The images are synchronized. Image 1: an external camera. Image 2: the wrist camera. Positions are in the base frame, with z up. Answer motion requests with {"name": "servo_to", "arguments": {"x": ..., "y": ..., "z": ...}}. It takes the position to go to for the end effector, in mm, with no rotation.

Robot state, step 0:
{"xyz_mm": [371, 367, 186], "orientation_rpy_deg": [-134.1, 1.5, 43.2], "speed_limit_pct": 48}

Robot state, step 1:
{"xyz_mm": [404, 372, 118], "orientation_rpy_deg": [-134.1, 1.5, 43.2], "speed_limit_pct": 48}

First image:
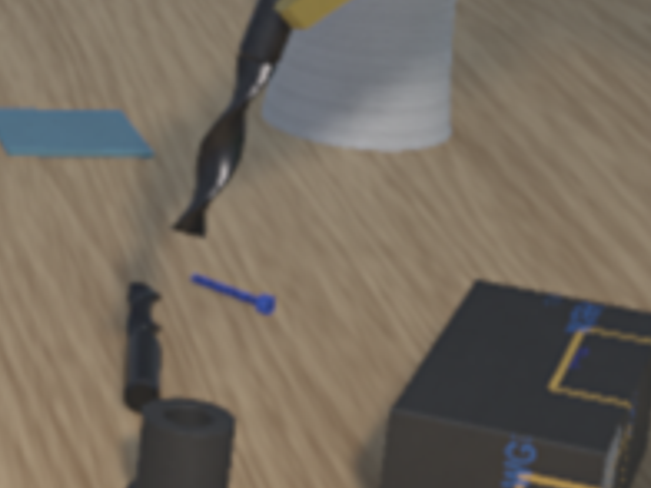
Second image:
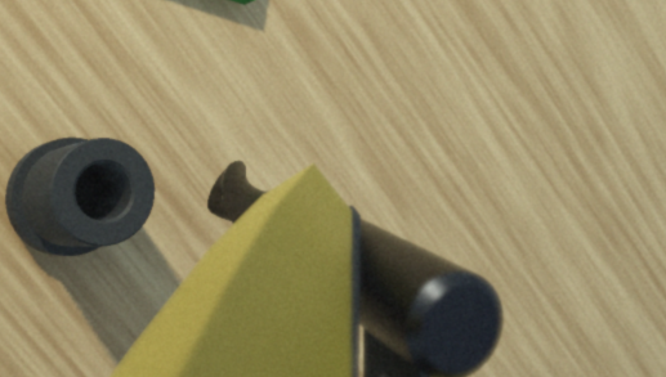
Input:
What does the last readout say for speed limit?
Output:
48%
